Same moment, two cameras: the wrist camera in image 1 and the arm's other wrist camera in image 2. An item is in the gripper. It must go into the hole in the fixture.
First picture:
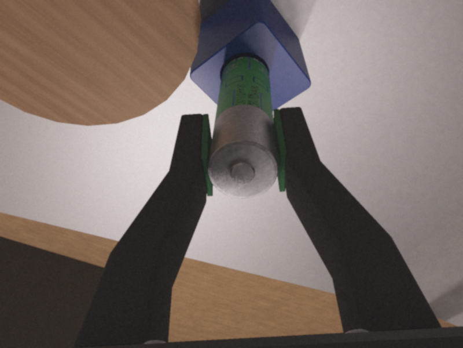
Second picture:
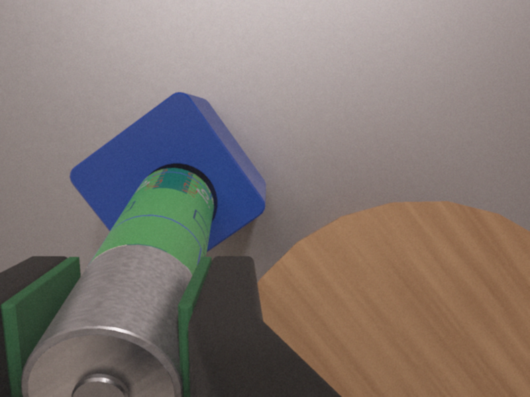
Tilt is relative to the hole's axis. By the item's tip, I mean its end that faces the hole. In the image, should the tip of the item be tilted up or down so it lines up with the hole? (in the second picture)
down

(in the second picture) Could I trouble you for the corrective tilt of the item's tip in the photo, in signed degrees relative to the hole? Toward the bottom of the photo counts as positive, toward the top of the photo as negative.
+10°

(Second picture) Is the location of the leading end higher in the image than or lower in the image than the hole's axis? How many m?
0.0000 m

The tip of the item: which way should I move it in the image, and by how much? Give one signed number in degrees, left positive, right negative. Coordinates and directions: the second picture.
-3°

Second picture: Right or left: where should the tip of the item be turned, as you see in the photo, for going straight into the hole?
right
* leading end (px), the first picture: (245,80)
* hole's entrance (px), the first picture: (244,75)
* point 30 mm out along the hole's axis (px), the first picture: (248,116)
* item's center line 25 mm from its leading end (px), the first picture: (244,105)
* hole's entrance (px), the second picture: (178,202)
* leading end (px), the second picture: (174,204)
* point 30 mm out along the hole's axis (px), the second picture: (151,227)
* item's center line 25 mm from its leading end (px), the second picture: (159,245)
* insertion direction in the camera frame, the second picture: [0.00, -0.18, 0.98]
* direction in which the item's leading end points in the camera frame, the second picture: [-0.05, -0.35, 0.93]
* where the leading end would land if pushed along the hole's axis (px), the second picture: (177,202)
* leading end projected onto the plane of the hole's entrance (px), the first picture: (245,75)
